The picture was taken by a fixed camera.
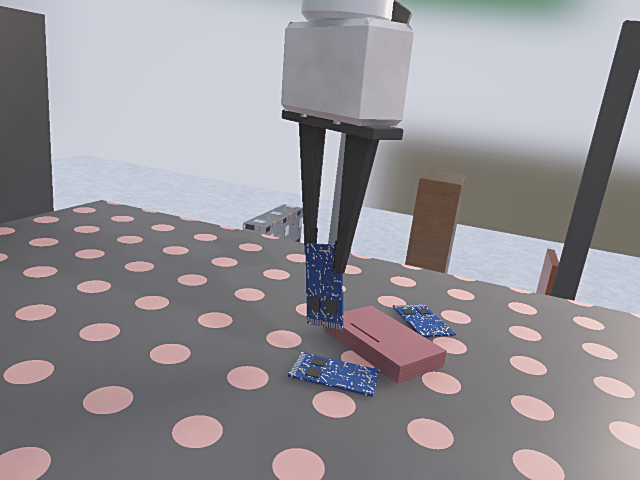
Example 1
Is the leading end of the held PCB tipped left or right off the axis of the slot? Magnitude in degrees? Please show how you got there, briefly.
Leading end at [324, 326]
50 mm back along its center line: [323, 250]
If it were straight, that would be at [333, 254]
The difference has a component of 11.6 px left
At about 1.58 px/mm, that's 11.6 / 1.58 = 7.3 mm
Its rear end leans asin(7.3 / 50) = 8° that way, so its leading end points right
So: Right, 8 degrees
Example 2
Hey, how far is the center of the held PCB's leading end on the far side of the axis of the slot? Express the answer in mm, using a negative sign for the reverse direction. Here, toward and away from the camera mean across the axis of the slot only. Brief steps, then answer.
Leading end at [324, 326], slot at [364, 332]
Gap along the axis ≈ 15.5 mm
Pushed straight in, it lands at [322, 348]
Its miss has a component of 21.9 px to the near side
Scale that way ≈ 0.69 px/mm
Offset = 21.9 / 0.69 = 31.7 mm
So: -31.7
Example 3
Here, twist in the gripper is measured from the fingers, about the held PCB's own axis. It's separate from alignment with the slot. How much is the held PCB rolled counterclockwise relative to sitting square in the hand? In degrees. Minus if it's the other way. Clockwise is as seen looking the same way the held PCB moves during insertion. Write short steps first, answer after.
Across its leading end, its midline runs from [307, 323] to [342, 330]
Square in the fingers, that would run from [311, 322] to [338, 331]
So it's rolled about 13° counterclockwise
So: 13
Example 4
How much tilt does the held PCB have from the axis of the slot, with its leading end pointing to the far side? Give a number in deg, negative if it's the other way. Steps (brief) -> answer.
If it were straight, the held PCB would be seen about 63° from end-on
It's seen about 76° from end-on
Its rear end leans 76 - 63 = 13° to the far side, so its leading end points to the near side
So: -13
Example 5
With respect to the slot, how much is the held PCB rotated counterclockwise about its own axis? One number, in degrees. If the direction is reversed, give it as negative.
11
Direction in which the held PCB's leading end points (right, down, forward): [0.02, 1.00, 0.08]
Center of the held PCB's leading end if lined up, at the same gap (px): [367, 312]
